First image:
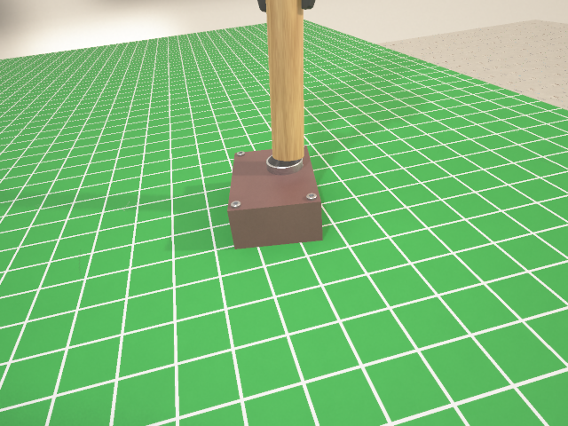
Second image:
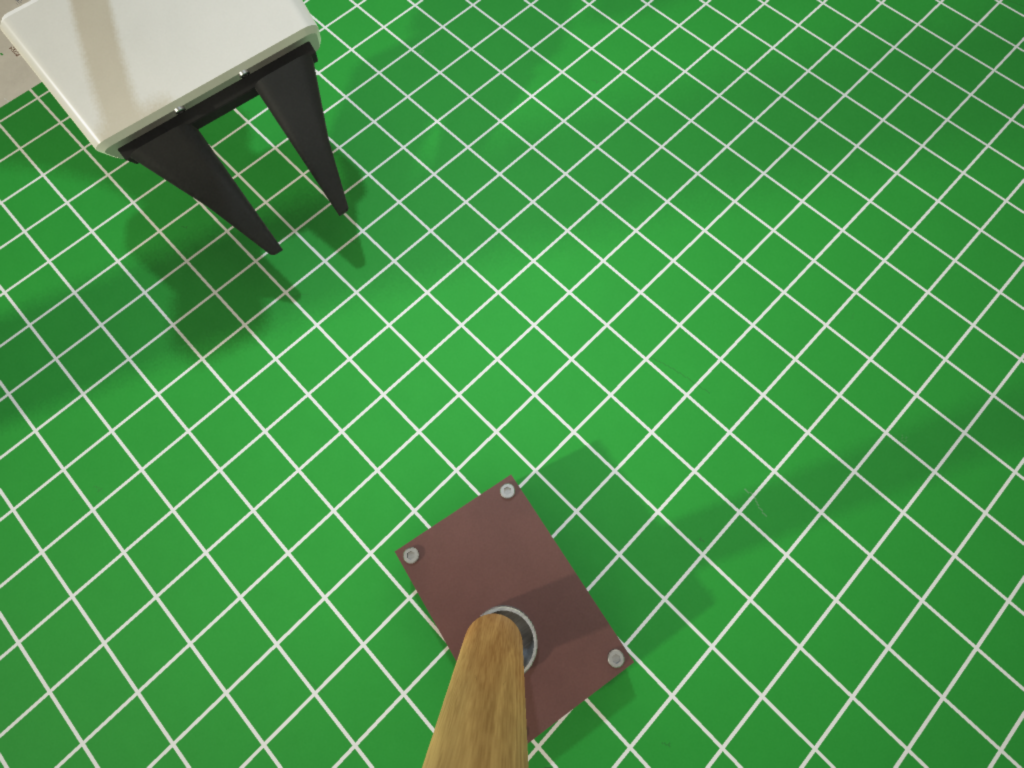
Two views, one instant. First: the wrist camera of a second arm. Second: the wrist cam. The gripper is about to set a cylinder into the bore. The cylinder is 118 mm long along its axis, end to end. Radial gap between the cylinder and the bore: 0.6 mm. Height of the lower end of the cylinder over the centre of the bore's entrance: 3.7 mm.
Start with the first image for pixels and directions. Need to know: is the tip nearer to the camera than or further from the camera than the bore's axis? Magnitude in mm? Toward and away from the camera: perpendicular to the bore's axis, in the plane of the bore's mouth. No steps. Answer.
2.2 mm nearer
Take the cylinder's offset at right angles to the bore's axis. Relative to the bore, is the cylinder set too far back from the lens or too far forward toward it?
Too far forward toward the lens, 2.2 mm.
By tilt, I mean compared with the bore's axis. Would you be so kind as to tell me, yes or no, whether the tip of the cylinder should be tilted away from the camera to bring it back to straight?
Yes
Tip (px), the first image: [288, 155]
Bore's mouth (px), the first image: [284, 159]
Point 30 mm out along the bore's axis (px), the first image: [280, 121]
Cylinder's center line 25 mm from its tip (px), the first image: [287, 122]
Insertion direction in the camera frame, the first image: [0.09, 0.84, 0.54]
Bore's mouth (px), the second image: [503, 643]
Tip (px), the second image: [493, 644]
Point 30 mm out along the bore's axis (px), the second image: [501, 657]
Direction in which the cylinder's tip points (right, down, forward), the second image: [0.01, 0.18, 0.98]
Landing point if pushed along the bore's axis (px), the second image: [493, 643]
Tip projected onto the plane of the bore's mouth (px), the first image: [288, 160]
